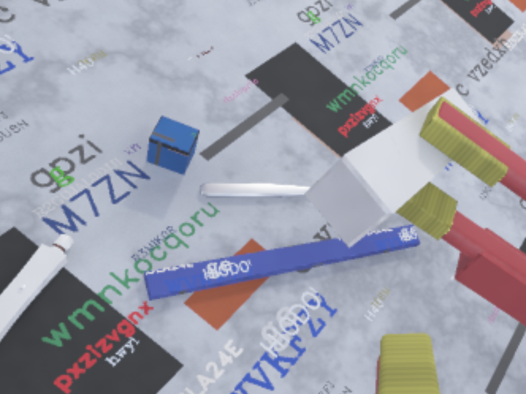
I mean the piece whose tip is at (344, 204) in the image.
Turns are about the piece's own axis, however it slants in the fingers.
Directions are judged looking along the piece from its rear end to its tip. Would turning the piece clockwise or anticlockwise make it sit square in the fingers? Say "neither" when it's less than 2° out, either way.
Clockwise

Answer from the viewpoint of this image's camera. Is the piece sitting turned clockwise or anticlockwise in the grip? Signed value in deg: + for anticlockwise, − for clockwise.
-8

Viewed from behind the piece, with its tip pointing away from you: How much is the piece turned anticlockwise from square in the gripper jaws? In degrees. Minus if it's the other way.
+8

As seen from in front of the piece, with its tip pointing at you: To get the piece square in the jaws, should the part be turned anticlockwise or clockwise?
Anticlockwise
